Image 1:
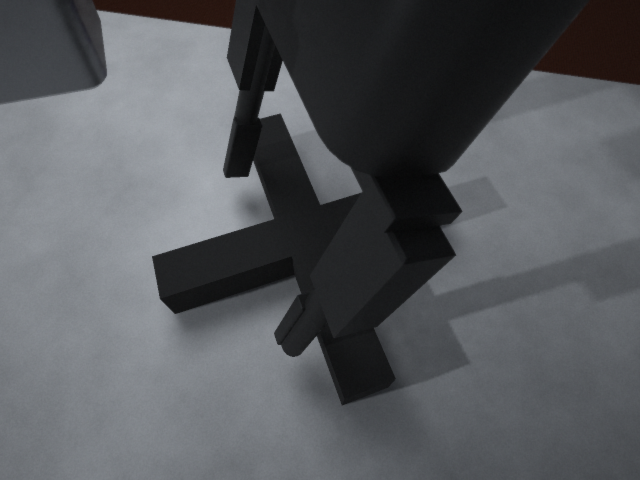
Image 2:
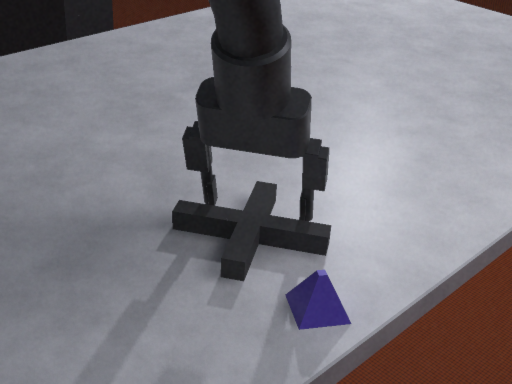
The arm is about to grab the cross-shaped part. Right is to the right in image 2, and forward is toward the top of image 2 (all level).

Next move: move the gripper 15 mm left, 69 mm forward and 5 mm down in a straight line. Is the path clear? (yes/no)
yes
